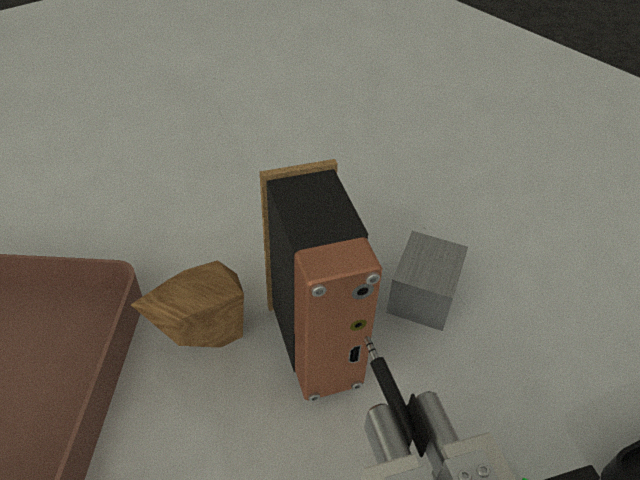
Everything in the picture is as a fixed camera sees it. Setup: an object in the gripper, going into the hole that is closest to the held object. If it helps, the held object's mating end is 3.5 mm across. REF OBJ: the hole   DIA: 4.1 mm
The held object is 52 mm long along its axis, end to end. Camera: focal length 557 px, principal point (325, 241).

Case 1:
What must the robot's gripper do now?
Move the object 1 mm left and 4 mm farther from the camera. Then guide it straight in.
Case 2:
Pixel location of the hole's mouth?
(358, 325)
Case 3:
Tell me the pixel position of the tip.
(366, 337)
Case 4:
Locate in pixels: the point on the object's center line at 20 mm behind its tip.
(382, 372)
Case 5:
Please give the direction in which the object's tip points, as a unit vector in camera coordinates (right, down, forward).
[-0.32, -0.69, 0.65]
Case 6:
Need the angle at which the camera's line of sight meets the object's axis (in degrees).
60
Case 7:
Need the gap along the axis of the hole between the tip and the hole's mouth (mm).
11
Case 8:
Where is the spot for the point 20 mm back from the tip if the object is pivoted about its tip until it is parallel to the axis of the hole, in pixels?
(381, 372)
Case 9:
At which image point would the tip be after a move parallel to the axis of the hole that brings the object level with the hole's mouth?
(358, 320)
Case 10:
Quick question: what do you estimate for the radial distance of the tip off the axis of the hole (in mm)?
4
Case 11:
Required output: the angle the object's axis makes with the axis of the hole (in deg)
1
